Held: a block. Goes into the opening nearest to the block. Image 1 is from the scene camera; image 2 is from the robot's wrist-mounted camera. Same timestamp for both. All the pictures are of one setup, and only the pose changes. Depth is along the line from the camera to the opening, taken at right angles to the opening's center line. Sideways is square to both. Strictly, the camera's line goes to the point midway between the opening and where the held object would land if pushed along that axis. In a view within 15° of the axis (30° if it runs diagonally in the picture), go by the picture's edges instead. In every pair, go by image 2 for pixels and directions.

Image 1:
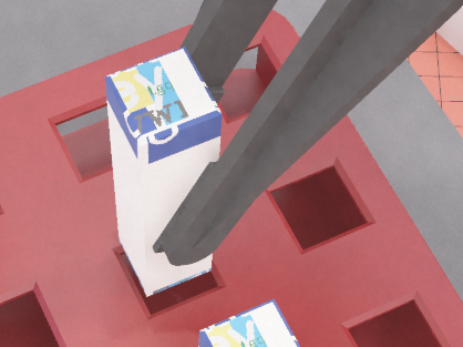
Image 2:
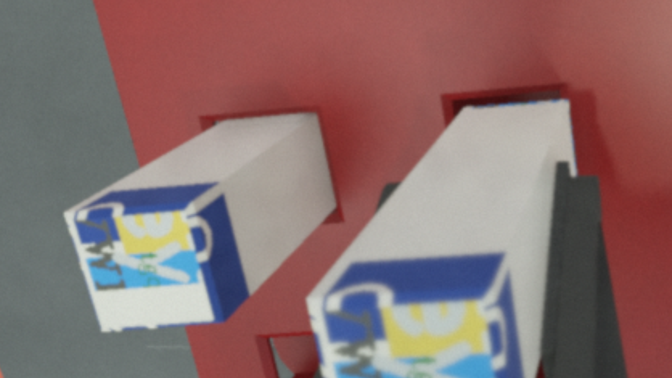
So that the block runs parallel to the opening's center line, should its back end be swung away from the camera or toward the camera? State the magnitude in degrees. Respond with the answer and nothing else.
0°
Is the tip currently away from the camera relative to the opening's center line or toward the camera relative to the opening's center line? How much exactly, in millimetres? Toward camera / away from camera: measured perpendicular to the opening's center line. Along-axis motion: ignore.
toward, 1.4 mm
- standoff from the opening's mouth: 2.2 mm

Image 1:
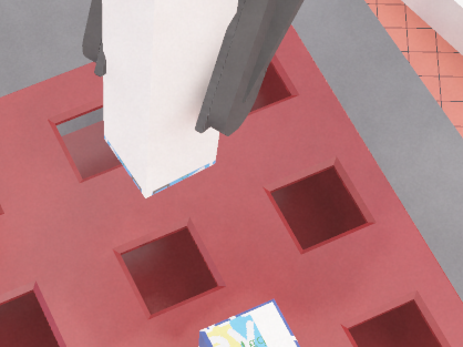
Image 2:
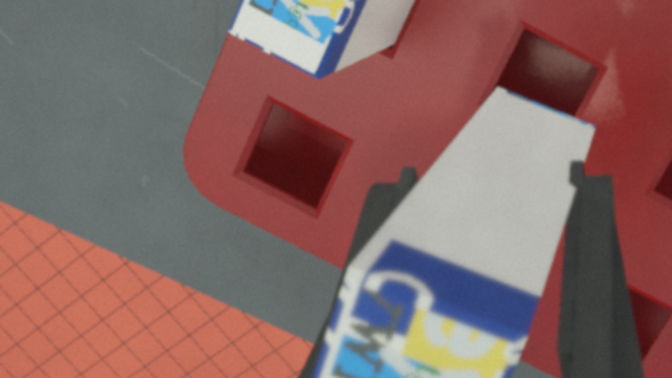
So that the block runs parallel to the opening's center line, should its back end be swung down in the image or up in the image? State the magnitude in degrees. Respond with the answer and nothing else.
up, 3°
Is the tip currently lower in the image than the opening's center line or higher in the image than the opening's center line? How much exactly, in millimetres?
lower, 2.3 mm
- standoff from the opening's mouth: 49.6 mm

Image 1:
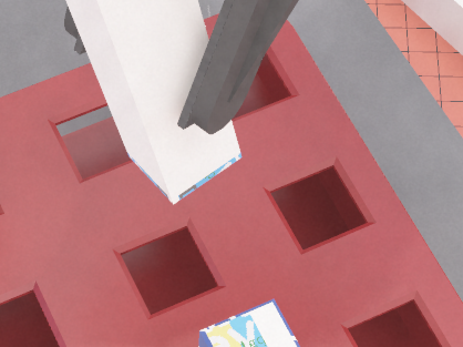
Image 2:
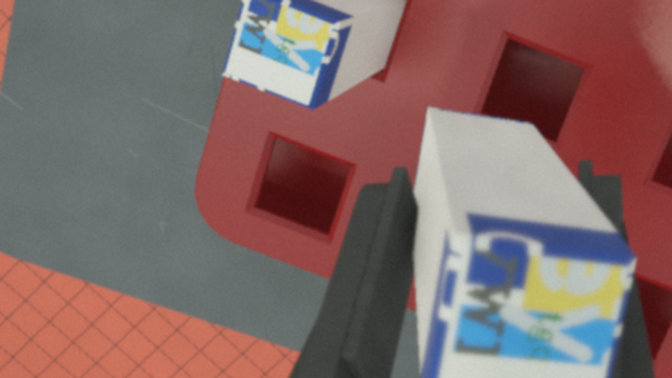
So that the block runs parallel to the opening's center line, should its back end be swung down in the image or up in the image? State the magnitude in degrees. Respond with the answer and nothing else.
down, 3°
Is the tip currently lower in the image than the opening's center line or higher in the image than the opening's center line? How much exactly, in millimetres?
lower, 1.7 mm
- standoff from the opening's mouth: 55.9 mm

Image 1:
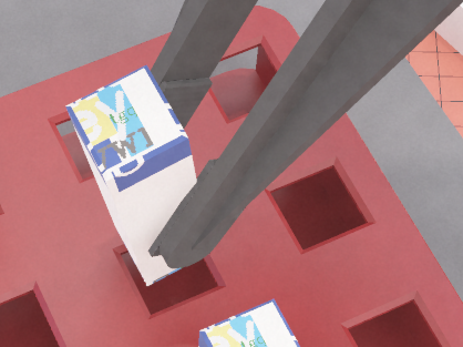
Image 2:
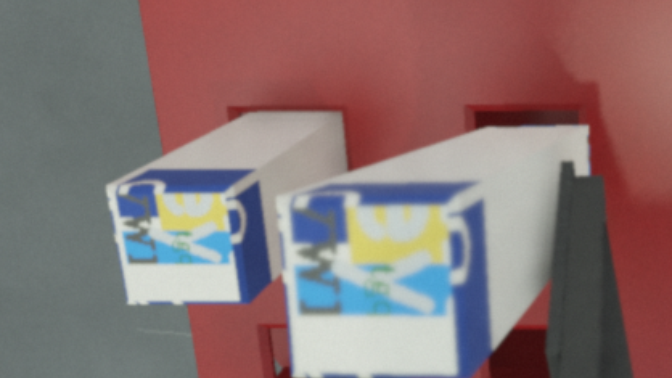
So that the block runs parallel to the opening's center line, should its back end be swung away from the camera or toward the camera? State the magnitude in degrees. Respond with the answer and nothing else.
away, 5°
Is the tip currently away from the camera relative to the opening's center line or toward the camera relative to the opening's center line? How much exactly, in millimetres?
toward, 1.5 mm
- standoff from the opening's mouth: 8.8 mm
